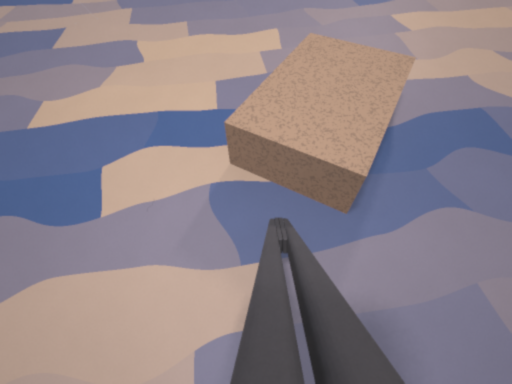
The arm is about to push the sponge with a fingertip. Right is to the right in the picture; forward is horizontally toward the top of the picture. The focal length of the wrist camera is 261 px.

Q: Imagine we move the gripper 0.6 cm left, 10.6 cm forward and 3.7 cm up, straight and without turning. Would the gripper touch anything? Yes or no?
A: Yes

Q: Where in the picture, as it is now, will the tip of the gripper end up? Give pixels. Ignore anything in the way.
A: [263, 37]

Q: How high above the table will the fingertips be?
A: 4.1 cm

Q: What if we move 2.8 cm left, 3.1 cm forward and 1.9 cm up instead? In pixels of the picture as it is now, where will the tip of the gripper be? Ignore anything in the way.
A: [219, 148]
